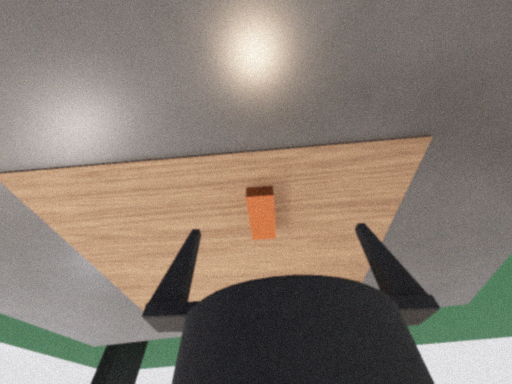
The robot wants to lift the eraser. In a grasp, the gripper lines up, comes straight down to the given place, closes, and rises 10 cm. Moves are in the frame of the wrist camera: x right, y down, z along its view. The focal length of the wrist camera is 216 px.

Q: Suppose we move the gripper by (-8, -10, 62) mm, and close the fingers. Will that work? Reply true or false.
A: true
